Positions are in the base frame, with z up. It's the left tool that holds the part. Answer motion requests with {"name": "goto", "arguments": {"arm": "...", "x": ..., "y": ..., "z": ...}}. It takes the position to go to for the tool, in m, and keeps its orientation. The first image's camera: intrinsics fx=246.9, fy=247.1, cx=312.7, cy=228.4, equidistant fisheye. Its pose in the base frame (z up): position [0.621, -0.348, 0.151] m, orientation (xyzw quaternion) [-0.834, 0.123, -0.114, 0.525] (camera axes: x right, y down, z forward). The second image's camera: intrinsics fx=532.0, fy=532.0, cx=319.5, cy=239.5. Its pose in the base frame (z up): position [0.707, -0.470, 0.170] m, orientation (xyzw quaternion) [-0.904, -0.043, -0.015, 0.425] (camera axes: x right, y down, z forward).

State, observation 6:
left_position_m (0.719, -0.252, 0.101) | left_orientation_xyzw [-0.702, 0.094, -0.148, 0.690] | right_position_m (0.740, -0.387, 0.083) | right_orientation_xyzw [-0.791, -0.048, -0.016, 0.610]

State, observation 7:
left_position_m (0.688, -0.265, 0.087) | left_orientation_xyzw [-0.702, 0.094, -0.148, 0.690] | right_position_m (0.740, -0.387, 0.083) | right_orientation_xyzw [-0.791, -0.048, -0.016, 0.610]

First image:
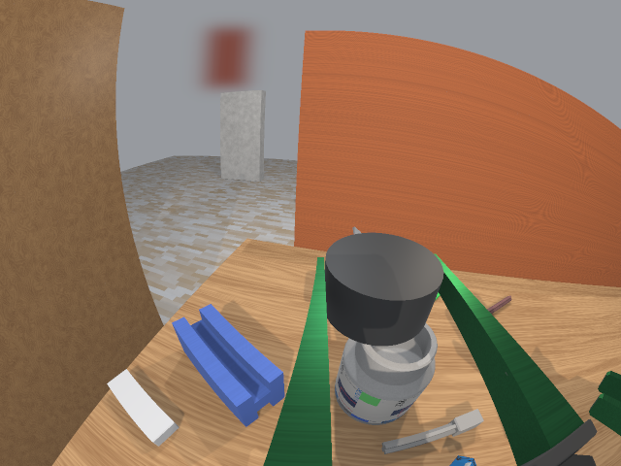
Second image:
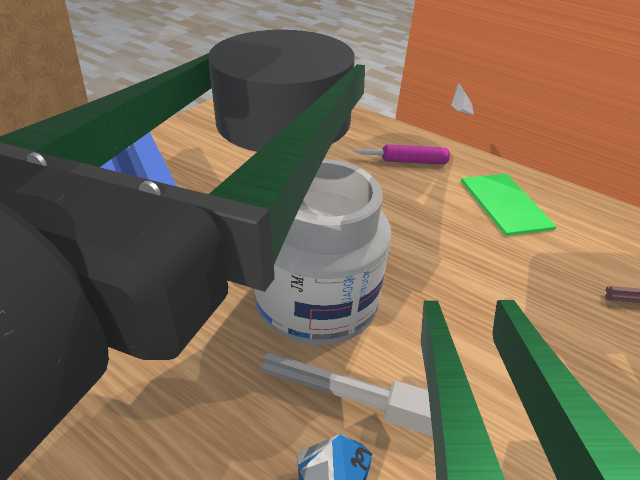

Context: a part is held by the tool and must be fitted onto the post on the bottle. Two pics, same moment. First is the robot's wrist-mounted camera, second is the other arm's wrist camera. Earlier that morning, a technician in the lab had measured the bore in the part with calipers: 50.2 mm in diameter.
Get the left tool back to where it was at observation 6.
{"name": "goto", "arguments": {"arm": "left", "x": 0.719, "y": -0.252, "z": 0.101}}
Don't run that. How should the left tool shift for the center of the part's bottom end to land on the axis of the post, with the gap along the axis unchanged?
{"name": "goto", "arguments": {"arm": "left", "x": 0.707, "y": -0.272, "z": 0.087}}
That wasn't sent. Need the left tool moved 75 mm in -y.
{"name": "goto", "arguments": {"arm": "left", "x": 0.688, "y": -0.340, "z": 0.087}}
